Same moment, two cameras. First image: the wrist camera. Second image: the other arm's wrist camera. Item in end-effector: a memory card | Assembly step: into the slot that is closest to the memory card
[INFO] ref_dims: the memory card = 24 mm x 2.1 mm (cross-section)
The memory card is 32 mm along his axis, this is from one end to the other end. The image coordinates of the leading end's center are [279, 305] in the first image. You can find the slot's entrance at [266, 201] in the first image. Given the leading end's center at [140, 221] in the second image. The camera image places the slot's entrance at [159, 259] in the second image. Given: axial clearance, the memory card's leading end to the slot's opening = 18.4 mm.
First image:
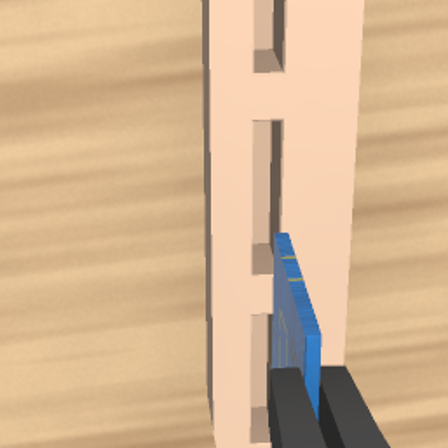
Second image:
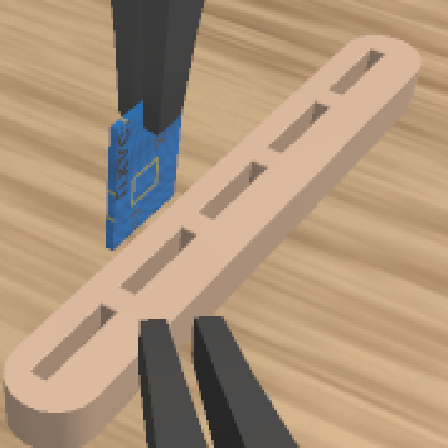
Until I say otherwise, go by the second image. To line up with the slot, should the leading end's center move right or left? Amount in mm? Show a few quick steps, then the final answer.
Leading end at [140, 221], slot at [159, 259]
Gap along the axis ≈ 18.4 mm
Pushed straight in, it lands at [136, 280]
Its miss has a component of 21.2 px left
Scale that way ≈ 4.17 px/mm
Offset = 21.2 / 4.17 = 5.1 mm
Answer: 5.1 mm right
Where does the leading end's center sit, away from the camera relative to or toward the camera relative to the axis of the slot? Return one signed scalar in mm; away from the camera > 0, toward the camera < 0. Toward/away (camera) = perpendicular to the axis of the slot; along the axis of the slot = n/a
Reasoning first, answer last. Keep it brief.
The second image: leading end at [140, 221], slot at [159, 259]
The first image: leading end at [279, 305], slot at [266, 201]
Let g be the gap along the axis, d the offset away from the second image's camera, and s the offset to the right in the second image
s ≈ -5.1 mm
In the second image it looks 8.2 mm out along the axis: 0.74 g + 0.68 d + 0.01 s = 8.2
In the first image it looks 15.5 mm out along the axis: 0.4 g - 0.89 d - 0.23 s = 15.5
Solving: g = 18.4 mm, d = -7.8 mm
Answer: -7.8
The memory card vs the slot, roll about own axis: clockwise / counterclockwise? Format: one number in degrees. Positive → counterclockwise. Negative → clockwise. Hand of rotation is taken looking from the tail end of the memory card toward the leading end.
0
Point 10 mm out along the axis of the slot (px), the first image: [274, 226]
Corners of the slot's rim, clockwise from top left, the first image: [253, 121], [282, 120], [278, 274], [252, 275]
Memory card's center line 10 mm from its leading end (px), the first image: [288, 336]
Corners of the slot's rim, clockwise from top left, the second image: [119, 285], [181, 227], [196, 234], [135, 293]
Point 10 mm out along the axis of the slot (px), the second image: [162, 227]
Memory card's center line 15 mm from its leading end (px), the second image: [144, 167]
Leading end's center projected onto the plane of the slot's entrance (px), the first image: [264, 254]
